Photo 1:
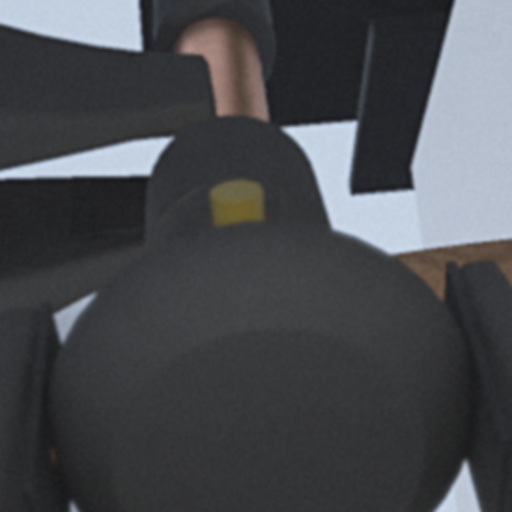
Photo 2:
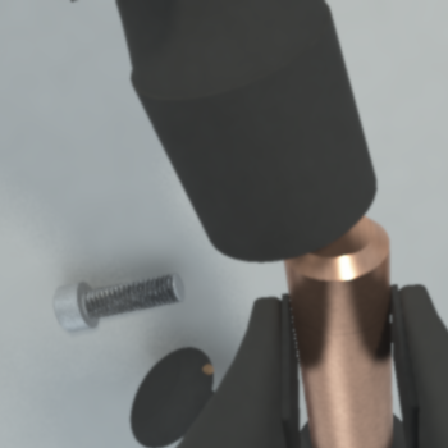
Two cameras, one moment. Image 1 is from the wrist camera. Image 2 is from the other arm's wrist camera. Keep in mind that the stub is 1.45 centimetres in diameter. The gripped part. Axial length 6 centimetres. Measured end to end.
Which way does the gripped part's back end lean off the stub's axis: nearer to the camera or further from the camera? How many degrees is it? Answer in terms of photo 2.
further, 1°
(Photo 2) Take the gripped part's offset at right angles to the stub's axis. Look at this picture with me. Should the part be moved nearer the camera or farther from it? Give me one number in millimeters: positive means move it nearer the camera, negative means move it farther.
+0.9 mm
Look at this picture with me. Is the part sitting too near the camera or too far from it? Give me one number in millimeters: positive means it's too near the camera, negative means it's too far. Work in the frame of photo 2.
-0.9 mm
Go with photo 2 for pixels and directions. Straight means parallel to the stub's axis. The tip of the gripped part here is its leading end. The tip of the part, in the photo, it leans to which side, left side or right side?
right
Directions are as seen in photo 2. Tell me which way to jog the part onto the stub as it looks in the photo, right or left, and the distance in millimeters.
Right, 5.2 millimeters
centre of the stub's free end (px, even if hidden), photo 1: (229, 212)
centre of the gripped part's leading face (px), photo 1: (233, 198)
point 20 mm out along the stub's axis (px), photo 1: (238, 305)
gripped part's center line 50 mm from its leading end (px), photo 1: (261, 403)
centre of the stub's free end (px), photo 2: (334, 232)
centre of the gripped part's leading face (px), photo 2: (291, 205)
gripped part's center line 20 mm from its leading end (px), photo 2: (234, 54)
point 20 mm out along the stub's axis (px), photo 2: (322, 87)
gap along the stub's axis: 4.3 mm
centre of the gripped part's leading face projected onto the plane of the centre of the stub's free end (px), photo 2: (295, 232)
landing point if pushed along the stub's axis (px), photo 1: (231, 180)
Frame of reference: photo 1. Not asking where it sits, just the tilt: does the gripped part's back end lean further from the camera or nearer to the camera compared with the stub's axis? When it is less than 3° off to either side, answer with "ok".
nearer
